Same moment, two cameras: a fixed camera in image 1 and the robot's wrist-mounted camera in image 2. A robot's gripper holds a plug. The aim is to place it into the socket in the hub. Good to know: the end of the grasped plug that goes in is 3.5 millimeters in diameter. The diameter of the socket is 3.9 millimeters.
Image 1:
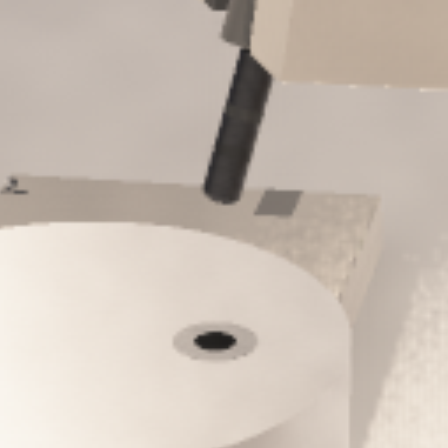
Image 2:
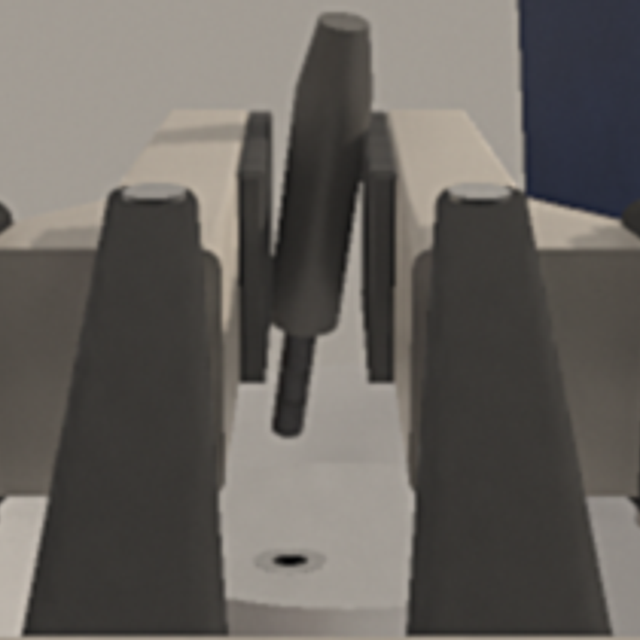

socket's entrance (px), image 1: [215, 341]
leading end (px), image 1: [219, 200]
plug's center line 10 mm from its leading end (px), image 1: [249, 92]
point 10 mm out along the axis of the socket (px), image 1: [214, 242]
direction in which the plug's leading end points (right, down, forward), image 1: [-0.27, 0.95, 0.18]
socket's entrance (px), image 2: [290, 560]
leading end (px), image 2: [286, 432]
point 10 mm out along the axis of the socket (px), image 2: [290, 469]
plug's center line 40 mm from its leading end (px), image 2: [335, 80]
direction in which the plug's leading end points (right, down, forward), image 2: [-0.12, 0.89, 0.44]
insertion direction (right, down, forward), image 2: [0.00, 0.99, 0.13]
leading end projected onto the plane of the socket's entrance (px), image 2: [286, 561]
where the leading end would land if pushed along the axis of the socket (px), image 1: [220, 342]

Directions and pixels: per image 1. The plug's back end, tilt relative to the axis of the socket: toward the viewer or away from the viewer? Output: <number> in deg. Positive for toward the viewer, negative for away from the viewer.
-13

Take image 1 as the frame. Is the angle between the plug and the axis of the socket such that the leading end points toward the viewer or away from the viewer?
toward

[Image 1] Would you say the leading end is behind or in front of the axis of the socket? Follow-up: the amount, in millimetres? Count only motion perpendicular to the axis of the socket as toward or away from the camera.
0 mm

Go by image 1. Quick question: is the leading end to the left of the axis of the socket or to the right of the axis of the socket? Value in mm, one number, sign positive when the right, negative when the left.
0

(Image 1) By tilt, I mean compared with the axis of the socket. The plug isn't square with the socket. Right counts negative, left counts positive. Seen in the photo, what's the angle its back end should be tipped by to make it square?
15°

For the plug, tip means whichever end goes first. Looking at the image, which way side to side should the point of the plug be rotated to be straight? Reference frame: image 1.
Right

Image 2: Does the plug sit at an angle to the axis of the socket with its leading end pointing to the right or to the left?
left
